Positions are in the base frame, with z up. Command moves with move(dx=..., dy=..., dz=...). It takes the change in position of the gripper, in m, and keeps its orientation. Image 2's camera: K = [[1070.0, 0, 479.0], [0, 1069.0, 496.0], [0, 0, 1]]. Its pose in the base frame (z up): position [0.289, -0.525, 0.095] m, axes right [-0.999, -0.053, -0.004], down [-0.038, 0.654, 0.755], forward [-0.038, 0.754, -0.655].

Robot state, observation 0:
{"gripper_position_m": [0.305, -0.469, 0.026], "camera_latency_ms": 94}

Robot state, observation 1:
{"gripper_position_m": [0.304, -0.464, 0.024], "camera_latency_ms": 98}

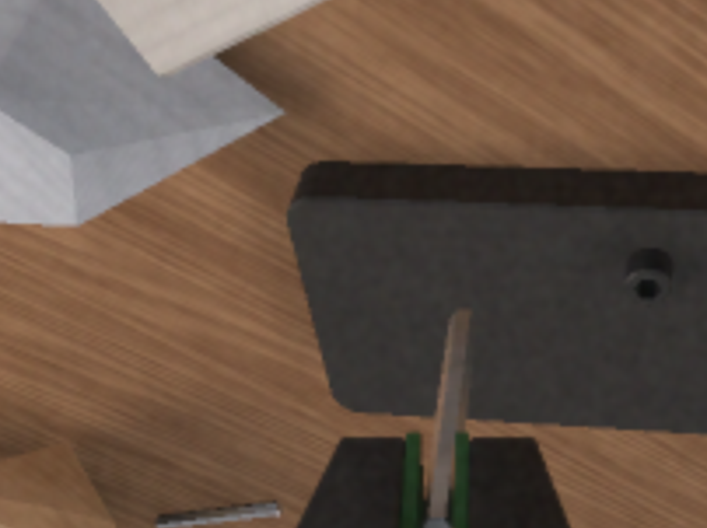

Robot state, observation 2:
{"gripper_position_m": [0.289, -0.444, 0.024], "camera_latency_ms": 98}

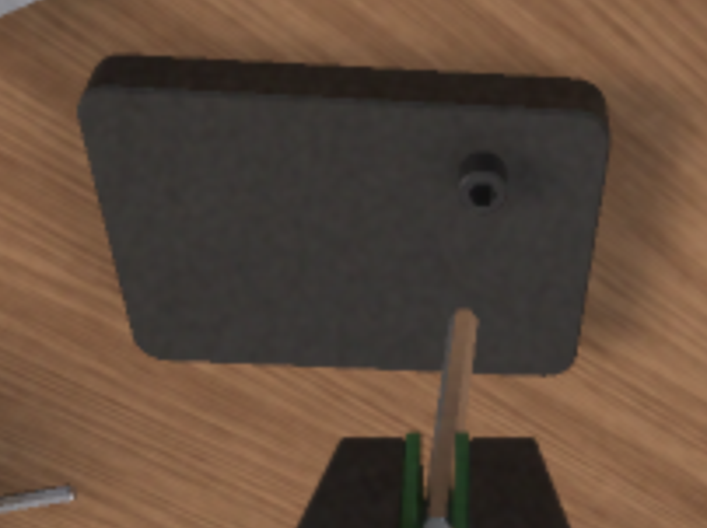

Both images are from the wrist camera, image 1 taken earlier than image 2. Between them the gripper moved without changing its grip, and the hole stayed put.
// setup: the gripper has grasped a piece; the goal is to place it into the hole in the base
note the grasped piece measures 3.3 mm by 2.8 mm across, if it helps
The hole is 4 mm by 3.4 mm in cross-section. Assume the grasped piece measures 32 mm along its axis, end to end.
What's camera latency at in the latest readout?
98 ms
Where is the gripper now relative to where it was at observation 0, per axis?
[-0.016, 0.025, -0.002]
